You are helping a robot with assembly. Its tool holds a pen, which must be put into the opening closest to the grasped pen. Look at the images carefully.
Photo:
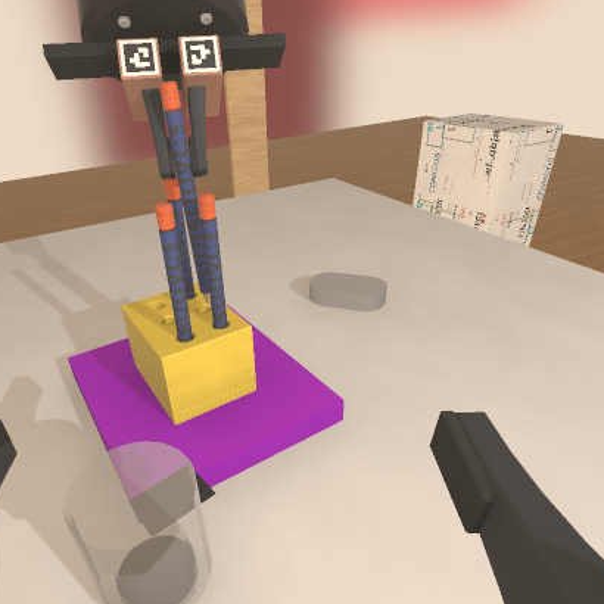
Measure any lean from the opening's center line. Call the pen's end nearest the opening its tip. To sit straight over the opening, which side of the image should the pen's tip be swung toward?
Left
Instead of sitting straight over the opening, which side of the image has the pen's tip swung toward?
Right
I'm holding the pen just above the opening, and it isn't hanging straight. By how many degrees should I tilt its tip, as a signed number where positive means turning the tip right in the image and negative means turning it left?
-3°
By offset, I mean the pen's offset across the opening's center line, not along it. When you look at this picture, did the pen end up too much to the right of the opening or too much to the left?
right
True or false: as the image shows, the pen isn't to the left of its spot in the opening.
True
